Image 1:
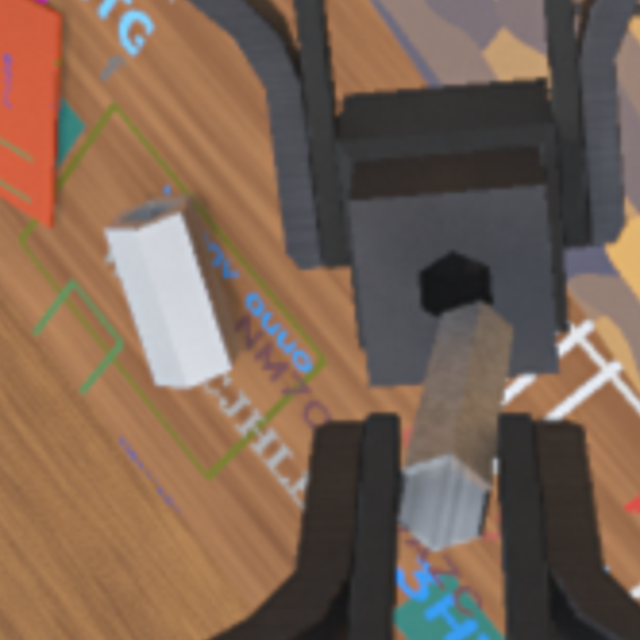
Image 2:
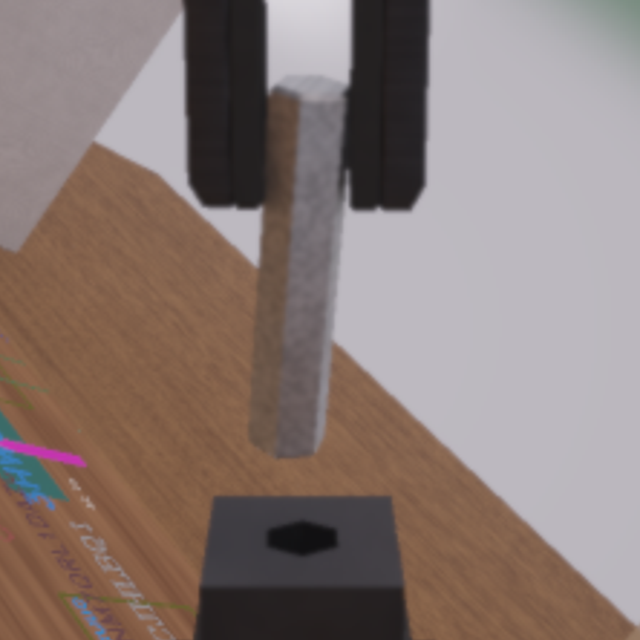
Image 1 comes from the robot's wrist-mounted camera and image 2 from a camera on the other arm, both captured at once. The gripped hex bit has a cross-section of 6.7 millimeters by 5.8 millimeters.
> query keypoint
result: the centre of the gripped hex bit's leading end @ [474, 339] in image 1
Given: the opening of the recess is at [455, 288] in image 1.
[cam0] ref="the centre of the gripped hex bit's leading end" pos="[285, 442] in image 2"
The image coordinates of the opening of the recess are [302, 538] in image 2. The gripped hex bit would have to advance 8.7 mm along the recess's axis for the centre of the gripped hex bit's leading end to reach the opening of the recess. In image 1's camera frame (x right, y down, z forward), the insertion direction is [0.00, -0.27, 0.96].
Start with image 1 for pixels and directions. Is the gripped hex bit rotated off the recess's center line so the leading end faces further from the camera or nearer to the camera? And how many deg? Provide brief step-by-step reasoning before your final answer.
Leading end at [474, 339]
30 mm back along its center line: [443, 499]
If it were straight, that would be at [482, 559]
The difference has a component of 57.6 px nearer to the camera
At about 13.84 px/mm, that's 57.6 / 13.84 = 4.2 mm
Its tail end leans asin(4.2 / 30) = 8° that way, so its leading end points further from the camera
Answer: 8 degrees further
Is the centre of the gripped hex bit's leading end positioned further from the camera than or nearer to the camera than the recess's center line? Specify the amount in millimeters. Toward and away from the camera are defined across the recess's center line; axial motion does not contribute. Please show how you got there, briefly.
Image 1: leading end at [474, 339], recess at [455, 288]
Image 2: leading end at [285, 442], recess at [302, 538]
Let g be the gap along the axis, d the offset away from image 1's camera, and s the offset to the right in image 1
s ≈ 1.4 mm
In image 1 it looks 4.0 mm out along the axis: 0.43 g + 0.9 d - 0.01 s = 4.0
In image 2 it looks 7.9 mm out along the axis: 0.9 g + 0.44 d + 0.03 s = 7.9
Solving: g = 8.5 mm, d = 0.4 mm
Answer: 0.4 mm further
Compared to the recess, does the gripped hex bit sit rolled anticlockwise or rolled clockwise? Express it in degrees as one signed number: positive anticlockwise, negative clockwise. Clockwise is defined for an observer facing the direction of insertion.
-15
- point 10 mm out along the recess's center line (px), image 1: [456, 344]
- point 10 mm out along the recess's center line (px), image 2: [302, 429]
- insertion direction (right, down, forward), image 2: [0.00, 0.96, 0.29]
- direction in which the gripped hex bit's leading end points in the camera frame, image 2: [-0.07, 0.90, 0.42]
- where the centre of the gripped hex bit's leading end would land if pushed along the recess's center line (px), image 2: [286, 536]
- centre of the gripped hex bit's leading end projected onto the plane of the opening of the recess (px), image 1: [472, 291]
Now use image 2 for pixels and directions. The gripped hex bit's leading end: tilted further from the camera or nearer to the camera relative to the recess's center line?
further
